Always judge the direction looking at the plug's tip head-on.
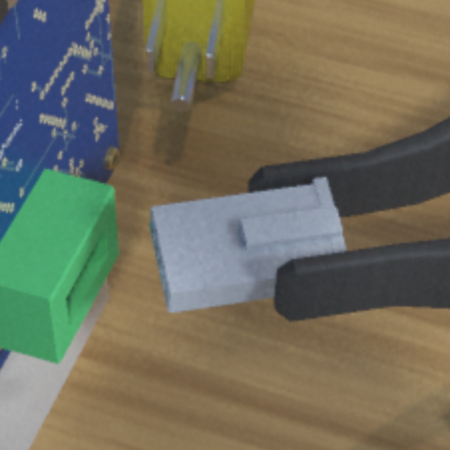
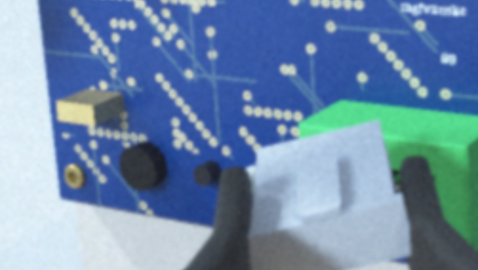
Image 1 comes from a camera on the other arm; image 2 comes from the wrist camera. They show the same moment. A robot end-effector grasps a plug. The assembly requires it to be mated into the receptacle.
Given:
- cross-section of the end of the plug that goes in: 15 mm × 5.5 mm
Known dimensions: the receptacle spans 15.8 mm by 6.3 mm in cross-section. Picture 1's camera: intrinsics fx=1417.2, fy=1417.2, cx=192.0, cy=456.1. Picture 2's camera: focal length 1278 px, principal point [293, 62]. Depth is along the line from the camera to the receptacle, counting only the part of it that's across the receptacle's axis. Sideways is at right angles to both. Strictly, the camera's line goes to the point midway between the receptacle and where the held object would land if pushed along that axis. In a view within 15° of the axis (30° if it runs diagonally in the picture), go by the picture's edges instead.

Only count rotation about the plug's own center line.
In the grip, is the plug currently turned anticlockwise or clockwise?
clockwise
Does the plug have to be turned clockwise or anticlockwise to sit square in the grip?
anticlockwise
